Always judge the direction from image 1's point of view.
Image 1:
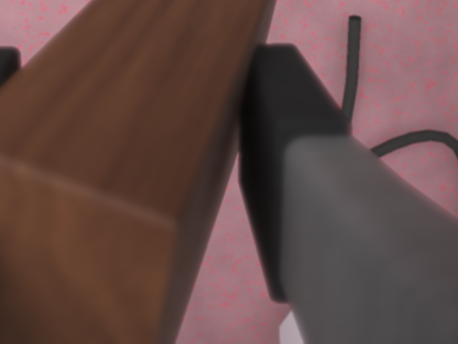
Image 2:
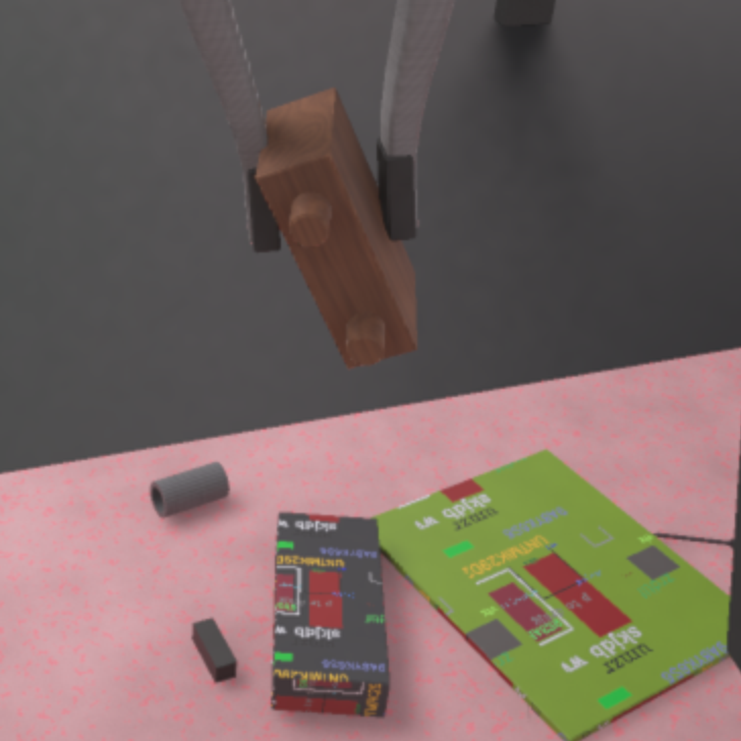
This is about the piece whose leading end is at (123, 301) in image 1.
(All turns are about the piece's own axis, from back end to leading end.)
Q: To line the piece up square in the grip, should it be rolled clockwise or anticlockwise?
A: Anticlockwise

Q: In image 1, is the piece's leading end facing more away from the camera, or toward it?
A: Away

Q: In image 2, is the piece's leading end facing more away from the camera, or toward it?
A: Toward
